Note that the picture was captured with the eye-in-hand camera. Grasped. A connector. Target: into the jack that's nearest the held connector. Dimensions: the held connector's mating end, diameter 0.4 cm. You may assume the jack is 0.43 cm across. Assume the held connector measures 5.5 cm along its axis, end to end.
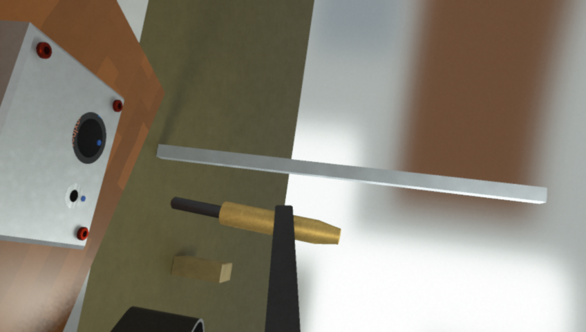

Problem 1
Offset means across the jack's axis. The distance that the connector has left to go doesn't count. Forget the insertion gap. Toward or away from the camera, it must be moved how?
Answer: Toward the camera

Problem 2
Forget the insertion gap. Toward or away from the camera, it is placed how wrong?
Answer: Too far away from the camera

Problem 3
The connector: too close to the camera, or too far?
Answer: Too far

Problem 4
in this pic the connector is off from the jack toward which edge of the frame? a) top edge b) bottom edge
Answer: a

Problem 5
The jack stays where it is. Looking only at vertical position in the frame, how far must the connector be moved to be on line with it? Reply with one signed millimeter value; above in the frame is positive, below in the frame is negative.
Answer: -2.3 mm

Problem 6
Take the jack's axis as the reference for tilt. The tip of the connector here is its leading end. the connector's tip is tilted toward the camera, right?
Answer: no

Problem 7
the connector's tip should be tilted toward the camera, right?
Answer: yes

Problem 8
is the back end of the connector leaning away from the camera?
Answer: no

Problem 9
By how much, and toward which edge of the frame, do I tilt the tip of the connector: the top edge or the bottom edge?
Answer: 3° toward the bottom edge

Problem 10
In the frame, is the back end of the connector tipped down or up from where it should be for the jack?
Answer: down

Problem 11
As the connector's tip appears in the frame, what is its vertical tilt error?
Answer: Tip tilted up
